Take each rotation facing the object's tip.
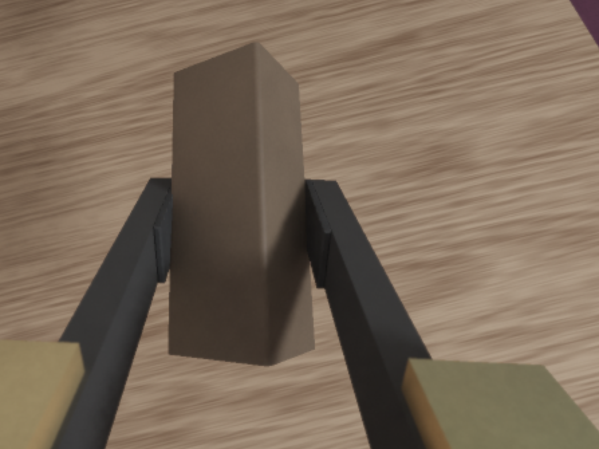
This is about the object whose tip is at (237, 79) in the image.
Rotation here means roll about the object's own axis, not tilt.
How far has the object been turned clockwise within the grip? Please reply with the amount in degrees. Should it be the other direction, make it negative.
30

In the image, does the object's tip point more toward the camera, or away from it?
away
